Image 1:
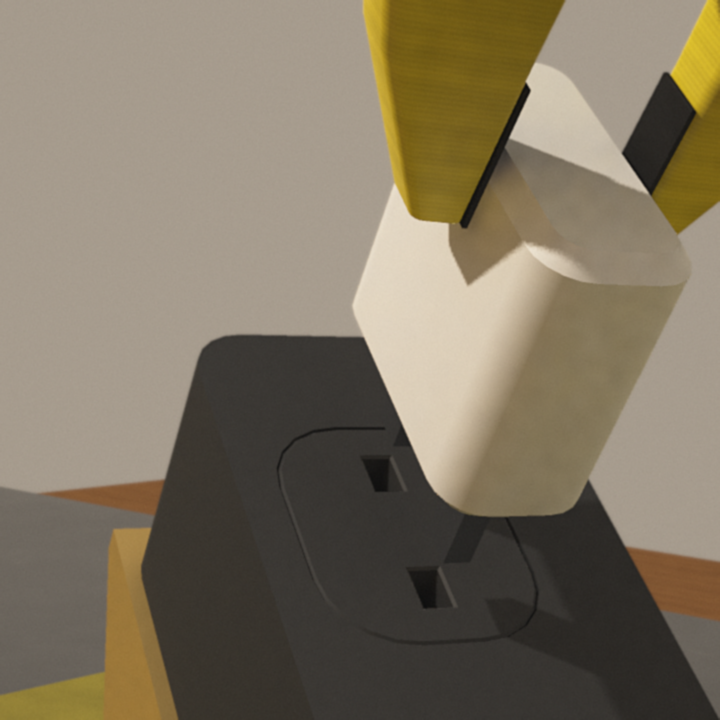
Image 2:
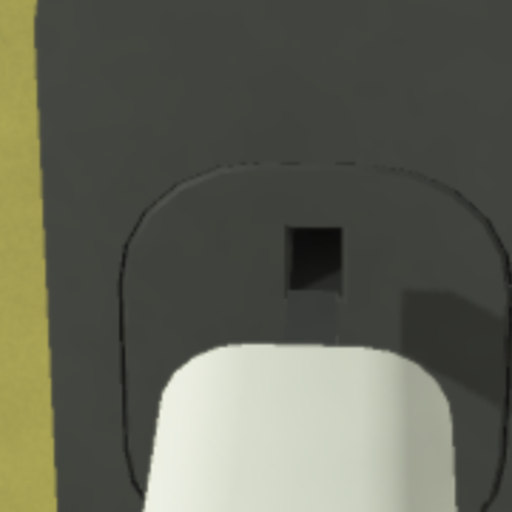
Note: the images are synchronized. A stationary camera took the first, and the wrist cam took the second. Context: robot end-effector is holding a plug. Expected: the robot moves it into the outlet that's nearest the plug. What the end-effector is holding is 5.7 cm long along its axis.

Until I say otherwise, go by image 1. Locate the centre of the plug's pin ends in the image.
[422, 488]
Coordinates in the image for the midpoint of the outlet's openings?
[406, 528]
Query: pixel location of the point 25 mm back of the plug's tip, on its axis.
[478, 352]
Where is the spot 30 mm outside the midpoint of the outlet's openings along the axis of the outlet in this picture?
[472, 368]
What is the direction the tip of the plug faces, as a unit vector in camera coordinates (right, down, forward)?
[-0.27, 0.75, 0.61]
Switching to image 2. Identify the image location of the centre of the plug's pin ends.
[312, 430]
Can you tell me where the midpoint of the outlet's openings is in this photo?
[314, 373]
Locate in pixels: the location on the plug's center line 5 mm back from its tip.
[310, 472]
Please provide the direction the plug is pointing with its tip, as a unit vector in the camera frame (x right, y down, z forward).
[0.05, -0.36, 0.93]
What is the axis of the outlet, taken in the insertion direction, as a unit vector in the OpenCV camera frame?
[0.05, -0.35, 0.94]
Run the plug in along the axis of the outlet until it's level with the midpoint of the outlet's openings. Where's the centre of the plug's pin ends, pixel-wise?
[314, 371]
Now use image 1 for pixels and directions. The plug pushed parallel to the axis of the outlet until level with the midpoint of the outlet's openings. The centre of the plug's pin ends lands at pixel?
[406, 527]
